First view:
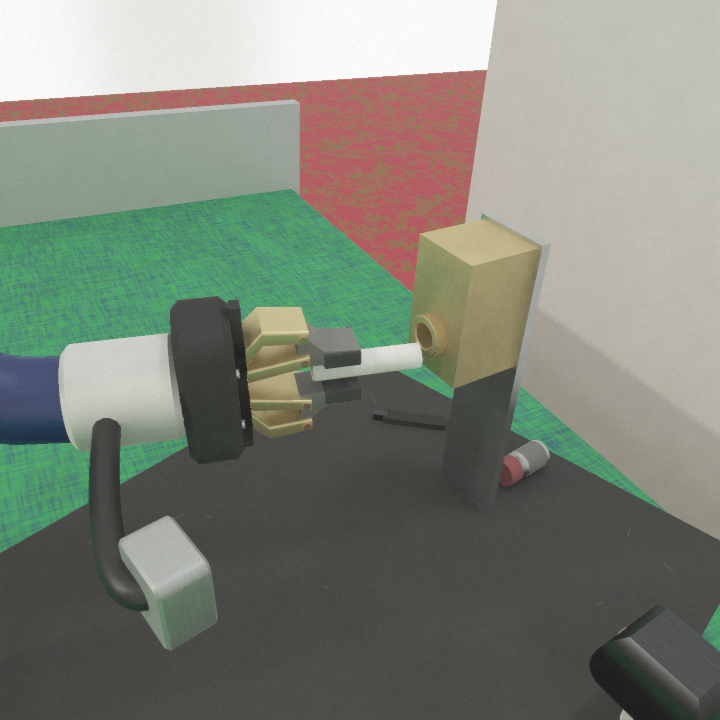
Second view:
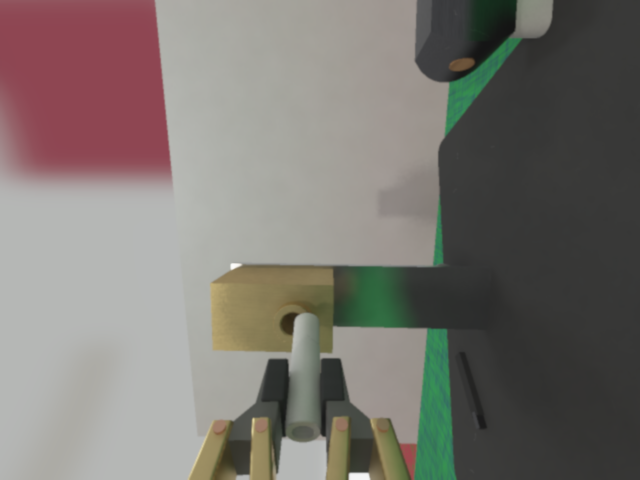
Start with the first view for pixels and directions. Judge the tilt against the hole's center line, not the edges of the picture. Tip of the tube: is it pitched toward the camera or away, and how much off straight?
Toward, 17°
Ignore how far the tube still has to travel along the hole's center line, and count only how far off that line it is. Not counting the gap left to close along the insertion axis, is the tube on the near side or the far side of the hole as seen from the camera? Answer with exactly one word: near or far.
far
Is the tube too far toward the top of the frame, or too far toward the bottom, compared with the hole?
Too far toward the bottom
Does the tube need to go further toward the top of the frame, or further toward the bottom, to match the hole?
Further toward the top
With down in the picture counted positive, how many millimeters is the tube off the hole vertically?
9.4 mm
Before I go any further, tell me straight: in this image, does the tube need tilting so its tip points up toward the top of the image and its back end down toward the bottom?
Yes
